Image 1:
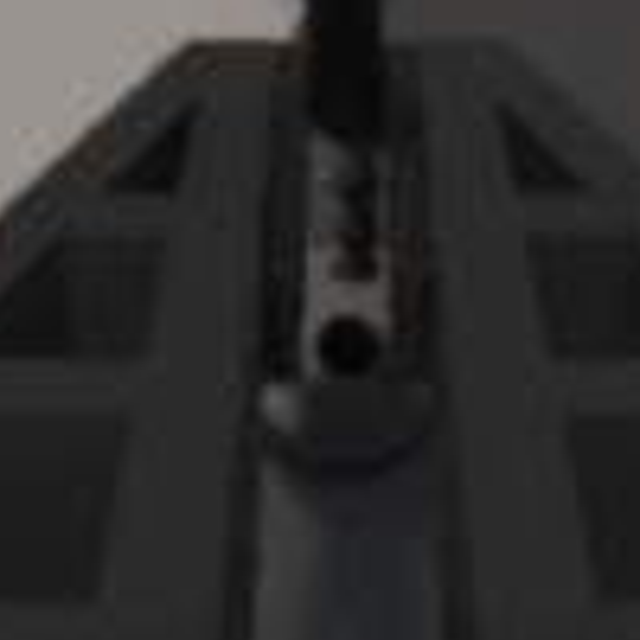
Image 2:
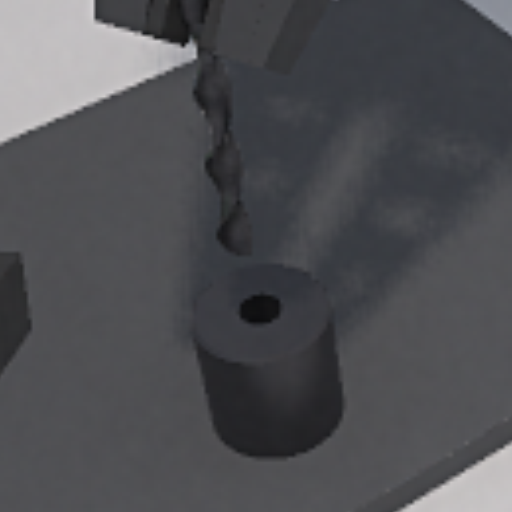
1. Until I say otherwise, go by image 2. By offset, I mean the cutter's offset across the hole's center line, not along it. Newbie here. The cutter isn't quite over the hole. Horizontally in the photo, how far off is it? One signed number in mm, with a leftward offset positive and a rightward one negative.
+1 mm
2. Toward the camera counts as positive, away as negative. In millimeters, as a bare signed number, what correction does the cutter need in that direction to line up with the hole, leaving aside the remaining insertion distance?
-2
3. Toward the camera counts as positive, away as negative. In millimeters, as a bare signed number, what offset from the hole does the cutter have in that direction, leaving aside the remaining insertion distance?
2
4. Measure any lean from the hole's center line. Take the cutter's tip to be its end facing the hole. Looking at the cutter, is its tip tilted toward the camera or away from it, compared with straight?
away
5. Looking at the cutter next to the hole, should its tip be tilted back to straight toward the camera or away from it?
Its tip should be tilted back toward the camera.
